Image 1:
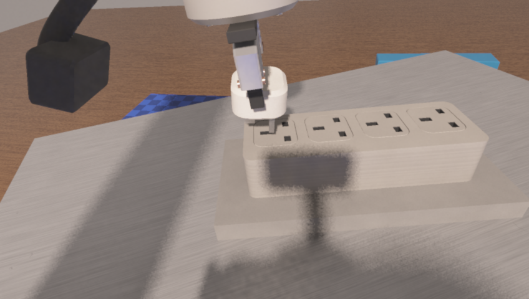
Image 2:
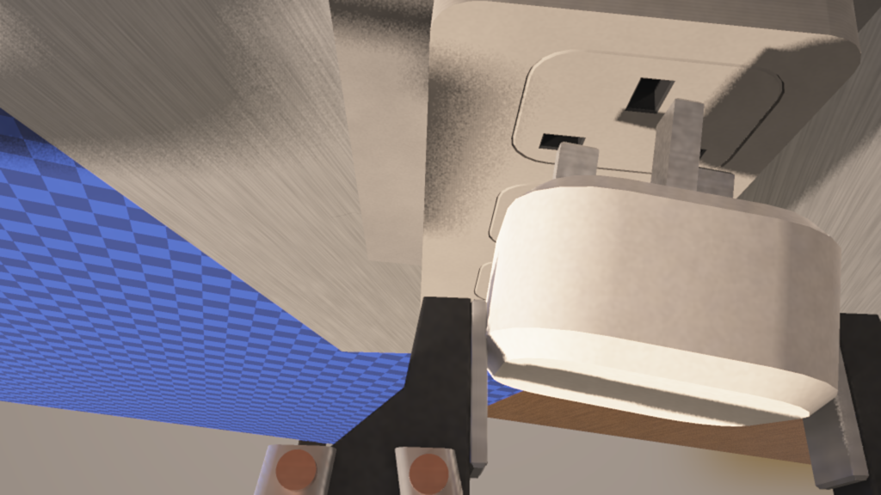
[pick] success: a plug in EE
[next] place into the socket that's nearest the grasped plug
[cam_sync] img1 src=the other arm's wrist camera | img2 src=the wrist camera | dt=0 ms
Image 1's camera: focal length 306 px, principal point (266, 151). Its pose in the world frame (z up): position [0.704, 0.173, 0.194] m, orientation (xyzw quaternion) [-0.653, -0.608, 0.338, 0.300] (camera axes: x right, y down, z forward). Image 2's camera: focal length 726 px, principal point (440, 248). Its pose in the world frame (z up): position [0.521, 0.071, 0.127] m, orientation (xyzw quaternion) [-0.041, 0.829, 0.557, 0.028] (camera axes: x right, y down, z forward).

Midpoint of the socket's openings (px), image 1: (274, 131)
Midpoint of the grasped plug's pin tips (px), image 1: (259, 122)
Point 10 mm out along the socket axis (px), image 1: (274, 121)
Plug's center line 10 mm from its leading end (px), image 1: (259, 112)
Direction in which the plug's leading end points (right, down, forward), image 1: [-0.02, 0.75, 0.66]
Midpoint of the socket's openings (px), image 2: (635, 121)
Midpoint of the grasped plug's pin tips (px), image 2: (662, 135)
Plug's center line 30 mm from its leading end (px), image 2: (642, 327)
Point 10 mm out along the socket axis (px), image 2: (636, 172)
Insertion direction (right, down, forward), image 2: [0.09, -0.92, 0.38]
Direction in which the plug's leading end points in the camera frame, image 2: [0.18, -0.94, 0.29]
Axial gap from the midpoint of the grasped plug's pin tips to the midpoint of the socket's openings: 10 mm
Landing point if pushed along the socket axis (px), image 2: (661, 79)
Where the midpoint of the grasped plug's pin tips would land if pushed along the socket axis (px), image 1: (260, 132)
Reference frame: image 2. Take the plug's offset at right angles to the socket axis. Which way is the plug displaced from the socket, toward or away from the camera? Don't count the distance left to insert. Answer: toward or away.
toward
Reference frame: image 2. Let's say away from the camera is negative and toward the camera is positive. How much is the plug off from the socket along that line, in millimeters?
+11 mm
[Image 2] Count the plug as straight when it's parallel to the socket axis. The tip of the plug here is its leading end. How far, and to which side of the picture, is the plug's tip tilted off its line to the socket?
6° to the right
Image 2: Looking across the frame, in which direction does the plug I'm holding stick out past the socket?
To the right.
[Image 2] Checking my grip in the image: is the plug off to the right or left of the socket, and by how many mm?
Right, 4 mm
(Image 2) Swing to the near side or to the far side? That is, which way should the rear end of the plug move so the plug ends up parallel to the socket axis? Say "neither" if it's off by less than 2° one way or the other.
Near side
